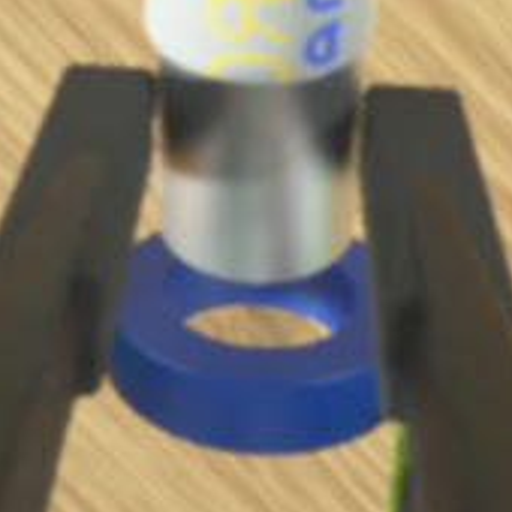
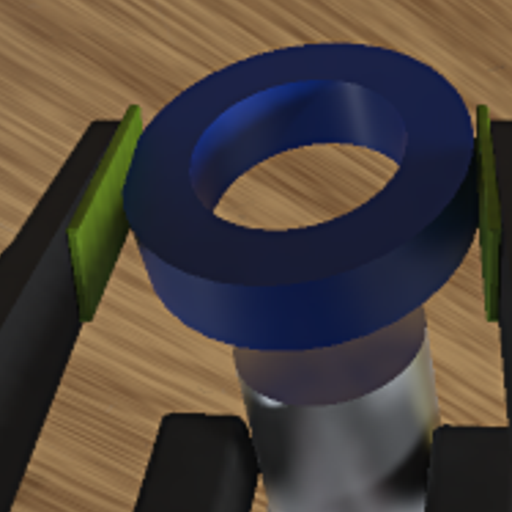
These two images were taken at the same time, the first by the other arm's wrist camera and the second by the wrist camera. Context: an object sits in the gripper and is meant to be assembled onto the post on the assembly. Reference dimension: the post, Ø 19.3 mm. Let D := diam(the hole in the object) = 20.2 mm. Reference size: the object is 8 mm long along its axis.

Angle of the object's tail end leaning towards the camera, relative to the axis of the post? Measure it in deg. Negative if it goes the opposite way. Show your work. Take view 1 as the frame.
Leading end at [259, 290]
10 mm back along its center line: [255, 370]
If it were straight, that would be at [258, 360]
The difference has a component of 10.9 px nearer to the camera
At about 6.68 px/mm, that's 10.9 / 6.68 = 1.6 mm
Its tail end leans asin(1.6 / 10) = 9° that way, so its leading end points further from the camera
Final answer: 9
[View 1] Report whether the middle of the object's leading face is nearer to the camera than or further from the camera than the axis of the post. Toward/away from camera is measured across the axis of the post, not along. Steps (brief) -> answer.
View 1: leading end at [259, 290], post at [256, 217]
View 2: leading end at [313, 214], post at [330, 333]
Let g be the gap along the axis, d the offset away from view 1's camera, and s the offset to the right in view 1
s ≈ 0.5 mm
In view 1 it looks 7.6 mm out along the axis: 0.77 g - 0.63 d = 7.6
In view 2 it looks 11.1 mm out along the axis: 0.77 g + 0.6 d + 0.23 s = 11.1
Solving: g = 12.1 mm, d = 2.8 mm
Final answer: Further
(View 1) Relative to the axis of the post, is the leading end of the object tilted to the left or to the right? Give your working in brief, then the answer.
Leading end at [259, 290]
10 mm back along its center line: [255, 370]
If it were straight, that would be at [258, 360]
The difference has a component of 2.6 px to the left
At about 9.35 px/mm, that's 2.6 / 9.35 = 0.3 mm
Its tail end leans asin(0.3 / 10) = 2° that way, so its leading end points to the right
Final answer: Right
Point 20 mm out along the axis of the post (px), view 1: [253, 364]
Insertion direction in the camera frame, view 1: [-0.03, -0.84, -0.54]
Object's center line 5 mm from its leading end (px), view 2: [304, 176]
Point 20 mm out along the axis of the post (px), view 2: [297, 161]
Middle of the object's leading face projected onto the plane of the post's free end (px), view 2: [331, 313]
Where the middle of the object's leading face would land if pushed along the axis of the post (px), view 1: [261, 199]
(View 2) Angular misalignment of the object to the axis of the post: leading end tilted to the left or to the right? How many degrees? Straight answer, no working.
Right, 2°
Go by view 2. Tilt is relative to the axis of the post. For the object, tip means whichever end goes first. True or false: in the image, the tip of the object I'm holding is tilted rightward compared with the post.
True
